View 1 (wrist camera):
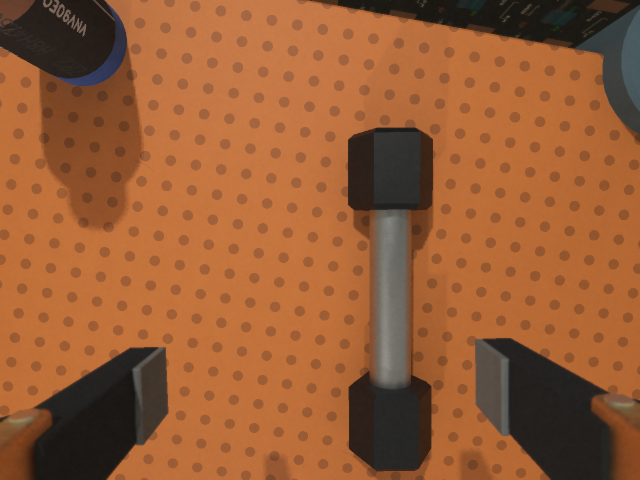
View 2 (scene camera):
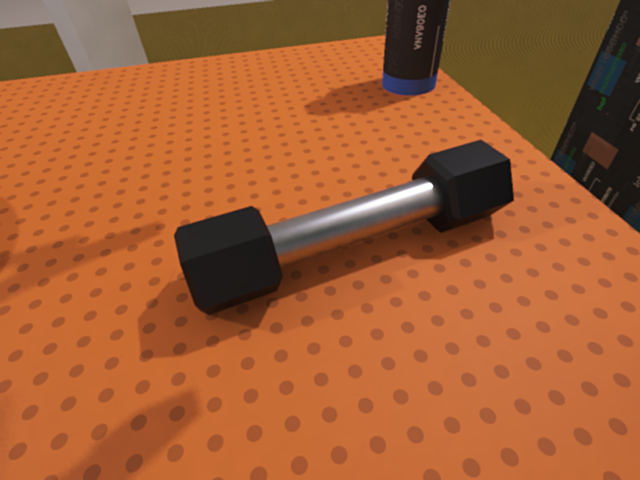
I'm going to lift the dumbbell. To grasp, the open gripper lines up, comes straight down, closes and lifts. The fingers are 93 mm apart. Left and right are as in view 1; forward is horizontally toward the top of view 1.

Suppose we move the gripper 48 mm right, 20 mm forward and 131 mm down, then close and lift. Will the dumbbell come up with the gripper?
Yes

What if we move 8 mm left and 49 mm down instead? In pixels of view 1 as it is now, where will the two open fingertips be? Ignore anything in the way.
[188, 336] and [412, 330]
